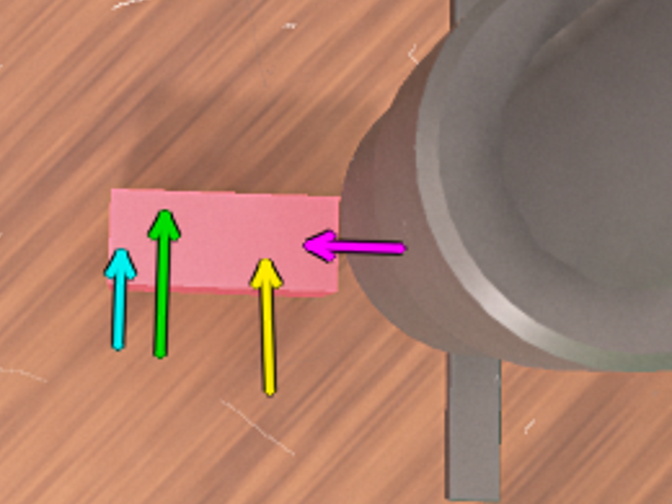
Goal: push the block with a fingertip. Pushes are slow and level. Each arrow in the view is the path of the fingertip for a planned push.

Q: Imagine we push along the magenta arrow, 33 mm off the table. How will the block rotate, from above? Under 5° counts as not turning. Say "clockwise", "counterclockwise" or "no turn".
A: no turn
